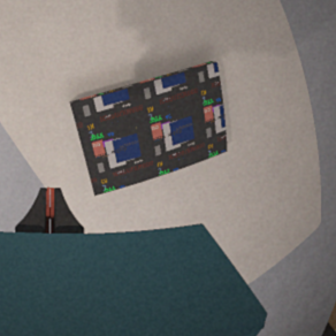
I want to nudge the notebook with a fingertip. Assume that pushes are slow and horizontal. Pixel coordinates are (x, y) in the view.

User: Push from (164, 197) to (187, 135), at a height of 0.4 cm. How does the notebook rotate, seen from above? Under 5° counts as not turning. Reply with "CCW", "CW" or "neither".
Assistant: CCW
